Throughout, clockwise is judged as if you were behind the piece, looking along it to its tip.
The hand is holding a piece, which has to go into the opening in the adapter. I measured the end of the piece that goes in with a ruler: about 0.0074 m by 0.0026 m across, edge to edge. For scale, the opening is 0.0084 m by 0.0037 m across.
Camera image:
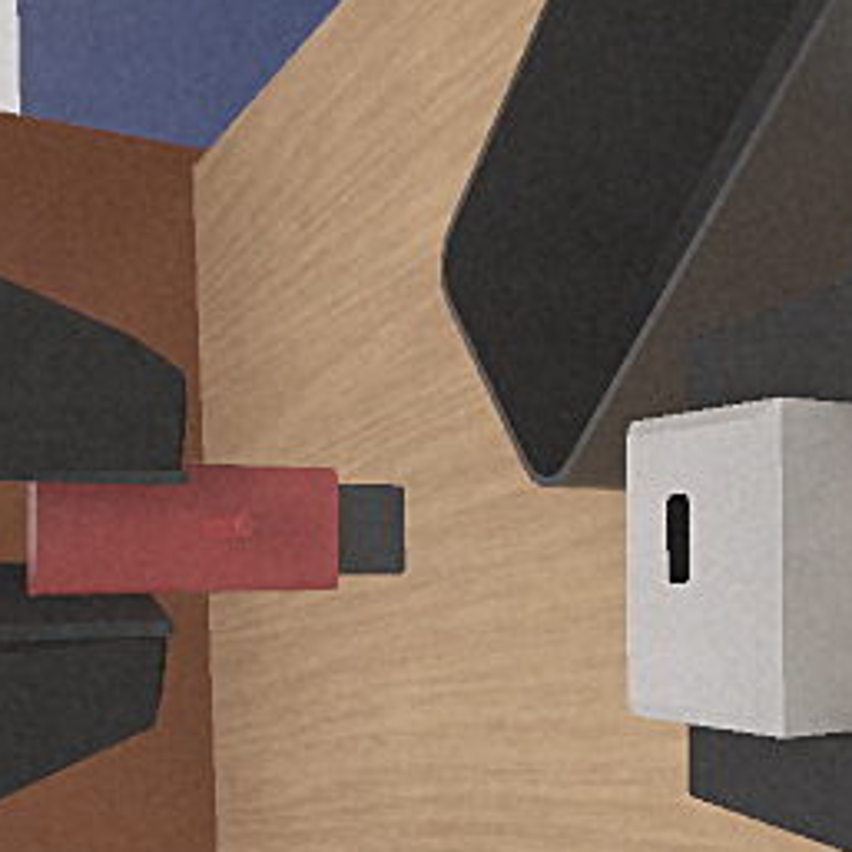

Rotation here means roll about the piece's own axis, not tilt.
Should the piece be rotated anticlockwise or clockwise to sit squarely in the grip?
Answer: clockwise
